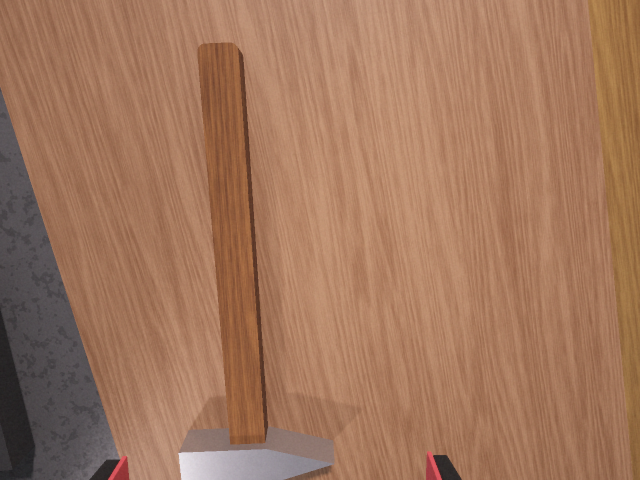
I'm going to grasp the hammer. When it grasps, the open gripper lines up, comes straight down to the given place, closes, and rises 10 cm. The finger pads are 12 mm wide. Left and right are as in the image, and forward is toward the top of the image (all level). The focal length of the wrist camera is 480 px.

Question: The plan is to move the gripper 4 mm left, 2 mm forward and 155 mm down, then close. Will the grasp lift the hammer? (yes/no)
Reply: no

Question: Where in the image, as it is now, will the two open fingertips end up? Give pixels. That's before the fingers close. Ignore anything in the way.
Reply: (225, 290) and (357, 289)

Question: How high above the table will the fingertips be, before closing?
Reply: 9 mm

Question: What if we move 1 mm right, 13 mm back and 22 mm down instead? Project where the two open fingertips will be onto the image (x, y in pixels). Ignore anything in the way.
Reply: (164, 465) and (410, 462)
